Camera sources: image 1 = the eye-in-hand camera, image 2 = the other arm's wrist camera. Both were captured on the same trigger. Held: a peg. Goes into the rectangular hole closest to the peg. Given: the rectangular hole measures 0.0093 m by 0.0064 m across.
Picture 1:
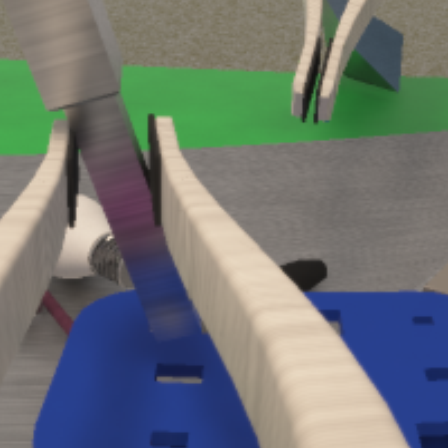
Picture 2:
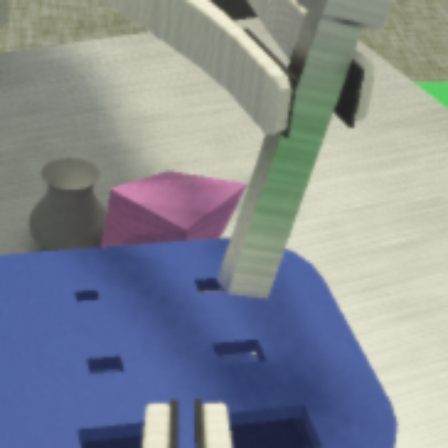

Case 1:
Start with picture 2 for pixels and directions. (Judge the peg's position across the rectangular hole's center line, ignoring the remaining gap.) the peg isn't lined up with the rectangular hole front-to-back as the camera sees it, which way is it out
back, away from the camera

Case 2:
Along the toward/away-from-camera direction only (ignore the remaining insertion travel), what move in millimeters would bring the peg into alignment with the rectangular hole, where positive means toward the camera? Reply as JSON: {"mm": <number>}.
{"mm": 3}

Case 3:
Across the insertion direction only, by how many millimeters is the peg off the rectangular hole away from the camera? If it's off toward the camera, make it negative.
+3 mm

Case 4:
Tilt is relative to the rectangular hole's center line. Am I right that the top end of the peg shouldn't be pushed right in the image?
Yes

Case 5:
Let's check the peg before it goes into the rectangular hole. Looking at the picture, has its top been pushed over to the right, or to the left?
Right

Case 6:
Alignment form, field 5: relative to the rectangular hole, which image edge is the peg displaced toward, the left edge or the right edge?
Left edge

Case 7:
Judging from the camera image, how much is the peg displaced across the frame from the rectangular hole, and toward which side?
1 mm toward the left

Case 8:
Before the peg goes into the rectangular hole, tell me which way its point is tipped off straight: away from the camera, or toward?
Toward

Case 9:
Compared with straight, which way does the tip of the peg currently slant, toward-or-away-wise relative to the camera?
Toward the camera

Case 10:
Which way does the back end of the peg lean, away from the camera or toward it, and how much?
Away from the camera, 17 degrees.
